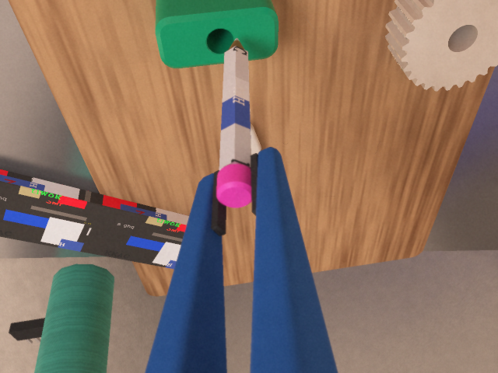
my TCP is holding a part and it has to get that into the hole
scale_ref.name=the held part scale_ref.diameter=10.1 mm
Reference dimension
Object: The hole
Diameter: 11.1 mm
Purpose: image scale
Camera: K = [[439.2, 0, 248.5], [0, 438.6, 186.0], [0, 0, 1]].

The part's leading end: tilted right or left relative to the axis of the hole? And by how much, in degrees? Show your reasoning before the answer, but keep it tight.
Leading end at [236, 39]
50 mm back along its center line: [236, 115]
If it were straight, that would be at [254, 116]
The difference has a component of 17.9 px left
At about 3.15 px/mm, that's 17.9 / 3.15 = 5.7 mm
Its tail end leans asin(5.7 / 50) = 7° that way, so its leading end points right
Answer: 7° right

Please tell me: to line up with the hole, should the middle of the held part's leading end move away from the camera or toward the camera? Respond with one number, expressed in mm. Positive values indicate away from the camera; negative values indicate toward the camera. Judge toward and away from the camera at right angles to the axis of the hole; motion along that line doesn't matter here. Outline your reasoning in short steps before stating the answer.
Leading end at [236, 39], hole at [220, 42]
Gap along the axis ≈ 4.4 mm
Pushed straight in, it lands at [235, 33]
Its miss has a component of 4.9 px toward the camera
Scale that way ≈ 2.29 px/mm
Offset = 4.9 / 2.29 = 2.1 mm
Answer: 2.1

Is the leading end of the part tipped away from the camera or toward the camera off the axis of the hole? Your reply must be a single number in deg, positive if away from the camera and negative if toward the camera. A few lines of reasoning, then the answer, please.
Leading end at [236, 39]
50 mm back along its center line: [236, 115]
If it were straight, that would be at [254, 116]
The difference has a component of 4.0 px toward the camera
At about 2.5 px/mm, that's 4.0 / 2.5 = 1.6 mm
Its tail end leans asin(1.6 / 50) = 2° that way, so its leading end points away from the camera
Answer: 2
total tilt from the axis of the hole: 7°
